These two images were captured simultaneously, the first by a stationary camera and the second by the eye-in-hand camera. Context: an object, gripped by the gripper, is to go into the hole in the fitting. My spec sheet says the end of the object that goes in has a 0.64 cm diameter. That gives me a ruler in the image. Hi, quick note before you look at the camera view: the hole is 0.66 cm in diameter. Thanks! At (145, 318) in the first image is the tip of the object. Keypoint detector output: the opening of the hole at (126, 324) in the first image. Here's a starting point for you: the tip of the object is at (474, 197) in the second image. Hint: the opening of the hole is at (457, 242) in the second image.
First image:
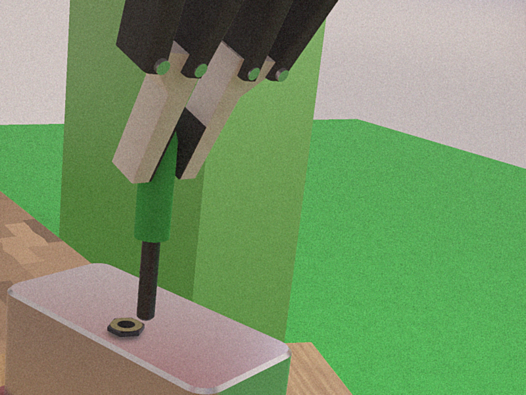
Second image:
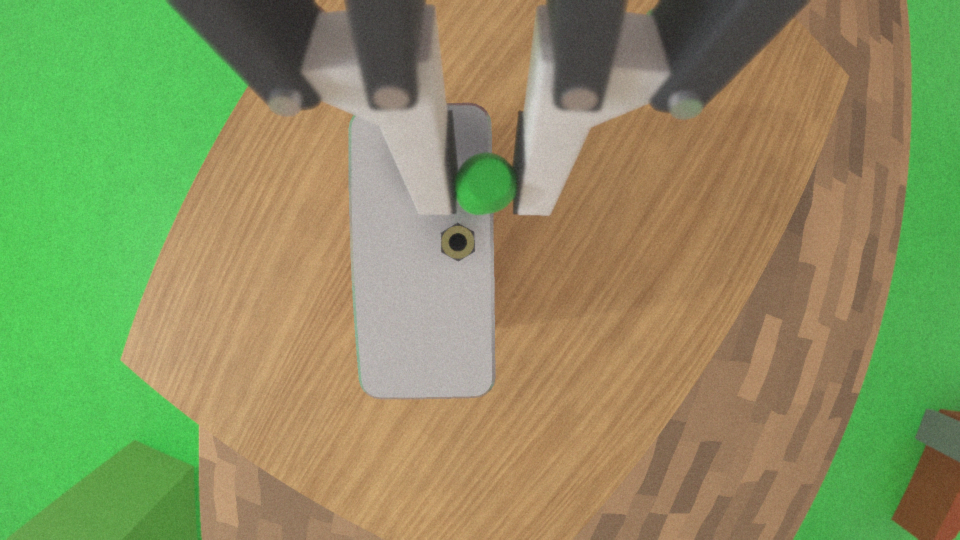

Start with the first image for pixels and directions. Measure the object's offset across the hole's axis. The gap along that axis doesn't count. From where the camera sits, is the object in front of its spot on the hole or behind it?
in front
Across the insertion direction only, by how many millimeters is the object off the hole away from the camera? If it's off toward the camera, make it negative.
-15.0 mm
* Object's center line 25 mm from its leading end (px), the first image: (150, 250)
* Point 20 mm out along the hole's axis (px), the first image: (129, 273)
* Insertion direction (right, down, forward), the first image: [-0.11, 0.96, 0.26]
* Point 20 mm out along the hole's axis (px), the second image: (457, 245)
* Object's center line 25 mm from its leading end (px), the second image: (477, 193)
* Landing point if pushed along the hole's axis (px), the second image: (473, 199)
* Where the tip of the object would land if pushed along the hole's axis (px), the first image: (143, 343)
